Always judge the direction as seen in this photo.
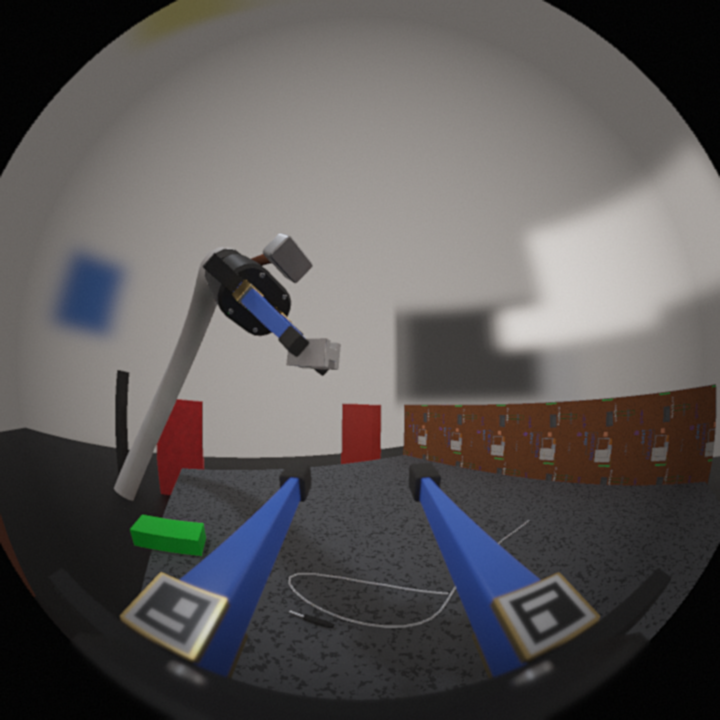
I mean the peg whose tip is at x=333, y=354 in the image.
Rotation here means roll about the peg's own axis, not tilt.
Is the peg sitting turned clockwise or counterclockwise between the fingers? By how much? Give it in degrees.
16° counterclockwise
